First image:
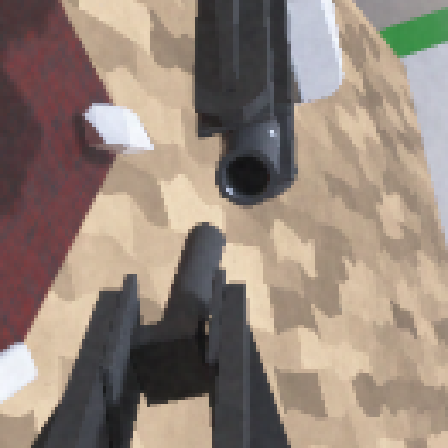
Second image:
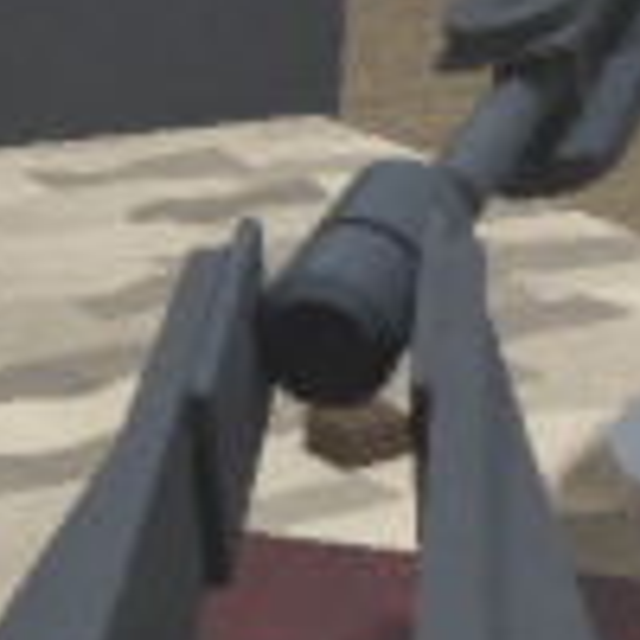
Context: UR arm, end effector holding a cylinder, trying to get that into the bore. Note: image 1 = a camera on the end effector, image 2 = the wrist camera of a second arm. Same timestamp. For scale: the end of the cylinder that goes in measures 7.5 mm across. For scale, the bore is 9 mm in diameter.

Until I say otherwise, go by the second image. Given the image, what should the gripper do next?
Shift the cylinder 1.8 mm to the right and 7.3 mm toward the top of the picture. Then slide it straight in.
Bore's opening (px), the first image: (246, 177)
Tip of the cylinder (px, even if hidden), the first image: (206, 239)
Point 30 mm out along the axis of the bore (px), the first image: (236, 236)
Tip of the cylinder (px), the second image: (447, 201)
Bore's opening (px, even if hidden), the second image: (406, 220)
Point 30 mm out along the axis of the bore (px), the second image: (479, 114)
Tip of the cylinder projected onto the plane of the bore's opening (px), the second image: (390, 289)
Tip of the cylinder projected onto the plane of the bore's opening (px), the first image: (215, 195)
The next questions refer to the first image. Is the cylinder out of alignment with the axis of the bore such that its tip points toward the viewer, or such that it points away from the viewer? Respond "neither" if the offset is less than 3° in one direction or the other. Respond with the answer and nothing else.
neither
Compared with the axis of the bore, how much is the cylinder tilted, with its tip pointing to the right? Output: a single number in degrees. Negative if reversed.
1
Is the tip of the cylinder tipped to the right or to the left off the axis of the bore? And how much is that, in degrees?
Right, 1°
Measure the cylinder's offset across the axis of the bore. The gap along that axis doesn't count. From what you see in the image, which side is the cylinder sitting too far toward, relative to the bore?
The left
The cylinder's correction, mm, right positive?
5.5 mm
